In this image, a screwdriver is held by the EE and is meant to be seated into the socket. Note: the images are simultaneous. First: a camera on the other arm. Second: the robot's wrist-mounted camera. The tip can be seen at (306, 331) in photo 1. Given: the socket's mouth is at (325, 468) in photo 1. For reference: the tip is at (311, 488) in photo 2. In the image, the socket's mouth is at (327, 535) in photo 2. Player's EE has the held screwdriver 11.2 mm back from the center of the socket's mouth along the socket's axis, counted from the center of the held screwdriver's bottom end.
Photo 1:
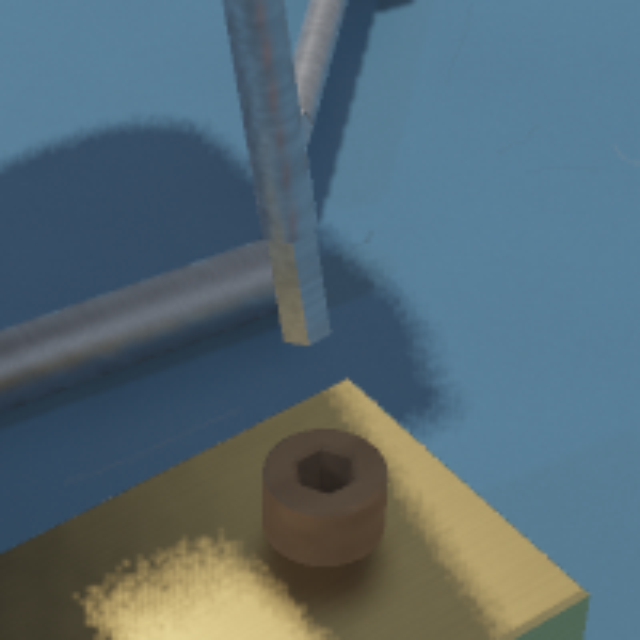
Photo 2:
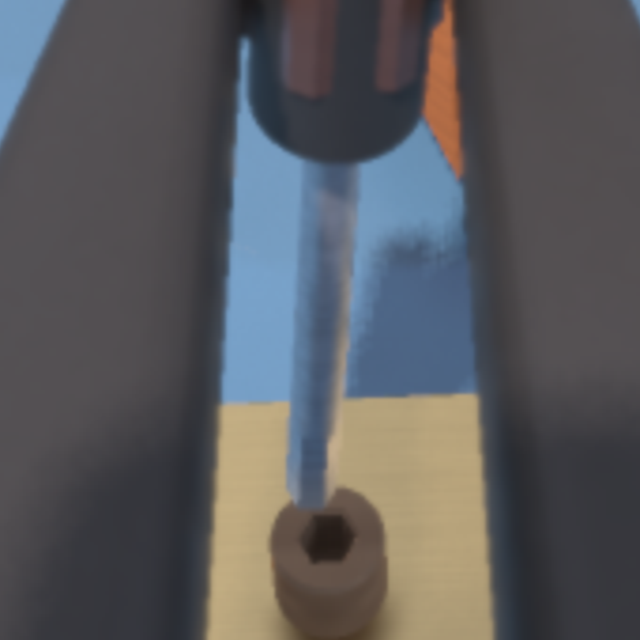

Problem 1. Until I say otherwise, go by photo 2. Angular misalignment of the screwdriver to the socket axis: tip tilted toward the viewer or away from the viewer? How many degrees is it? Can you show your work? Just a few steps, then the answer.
If it were straight, the screwdriver would be seen about 36° from end-on
It's seen about 30° from end-on
Its upper end leans 36 - 30 = 6° toward the viewer, so its tip points away from the viewer
Final answer: 6 degrees away
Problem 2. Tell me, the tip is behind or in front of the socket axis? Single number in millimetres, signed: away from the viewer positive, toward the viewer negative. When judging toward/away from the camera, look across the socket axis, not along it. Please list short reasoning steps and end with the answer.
Photo 2: tip at (311, 488), socket at (327, 535)
Photo 1: tip at (306, 331), socket at (325, 468)
Let g be the gap along the axis, d the offset away from photo 2's camera, and s the offset to the right in photo 2
s ≈ -1.0 mm
In photo 2 it looks 3.4 mm out along the axis: 0.57 g + 0.82 d = 3.4
In photo 1 it looks 10.3 mm out along the axis: 0.71 g - 0.5 d - 0.49 s = 10.3
Solving: g = 11.2 mm, d = -3.7 mm
Final answer: -3.7
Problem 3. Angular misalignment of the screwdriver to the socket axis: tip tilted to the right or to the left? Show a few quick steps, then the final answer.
Tip at (311, 488)
50 mm back along its center line: (337, 67)
If it were straight, that would be at (267, 7)
The difference has a component of 64.4 px to the right
At about 14.73 px/mm, that's 64.4 / 14.73 = 4.4 mm
Its upper end leans asin(4.4 / 50) = 5° that way, so its tip points to the left
Final answer: Left
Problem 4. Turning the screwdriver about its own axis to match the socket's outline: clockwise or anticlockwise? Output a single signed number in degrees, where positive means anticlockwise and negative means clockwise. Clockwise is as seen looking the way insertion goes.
0
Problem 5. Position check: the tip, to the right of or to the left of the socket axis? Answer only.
Left
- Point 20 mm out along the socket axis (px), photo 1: (333, 270)
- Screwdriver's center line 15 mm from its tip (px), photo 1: (280, 169)
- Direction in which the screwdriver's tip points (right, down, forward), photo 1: [0.13, 0.69, 0.71]
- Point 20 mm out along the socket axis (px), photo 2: (312, 372)
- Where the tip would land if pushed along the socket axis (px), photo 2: (319, 578)
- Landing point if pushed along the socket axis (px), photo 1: (303, 438)
